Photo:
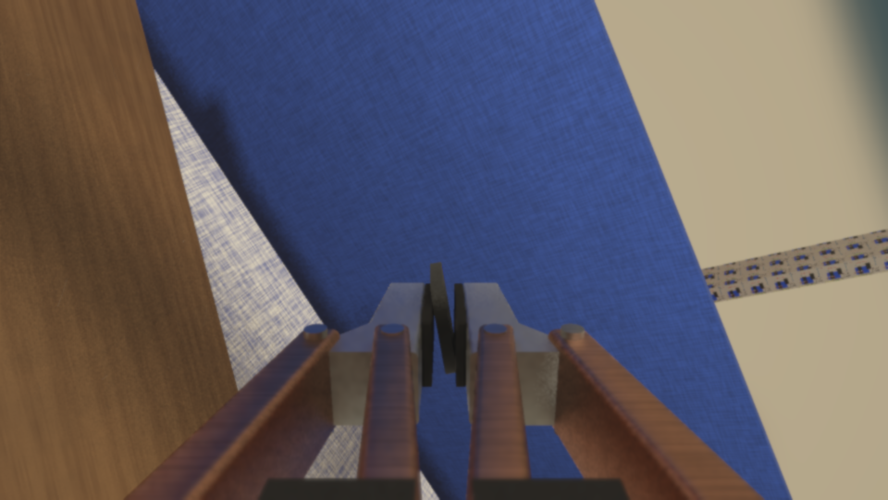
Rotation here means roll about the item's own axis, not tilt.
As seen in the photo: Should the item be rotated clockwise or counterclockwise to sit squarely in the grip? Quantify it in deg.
Clockwise, 9.1°

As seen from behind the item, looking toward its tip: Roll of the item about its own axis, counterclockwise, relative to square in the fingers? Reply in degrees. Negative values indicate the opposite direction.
9.1
